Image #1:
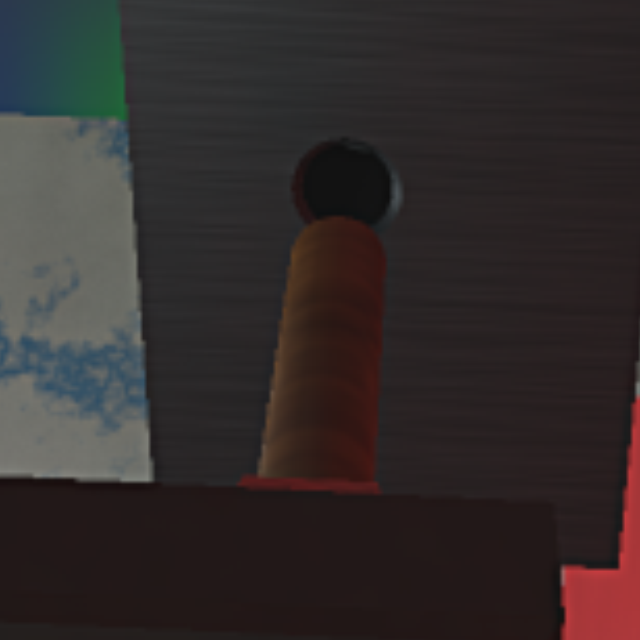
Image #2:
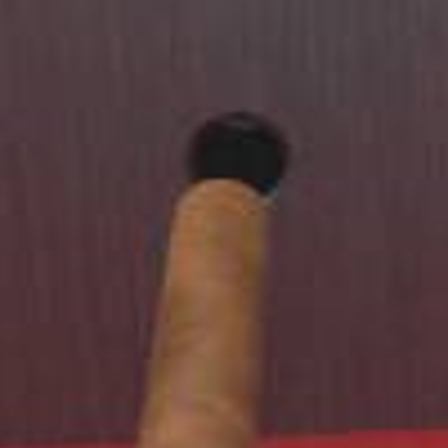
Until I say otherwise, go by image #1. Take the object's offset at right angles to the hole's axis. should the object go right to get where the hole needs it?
no

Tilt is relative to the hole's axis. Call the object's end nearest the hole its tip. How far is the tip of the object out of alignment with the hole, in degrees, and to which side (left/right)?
3 degrees, left

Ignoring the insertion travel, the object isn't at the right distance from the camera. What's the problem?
It's too far from the camera.

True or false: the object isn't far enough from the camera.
False
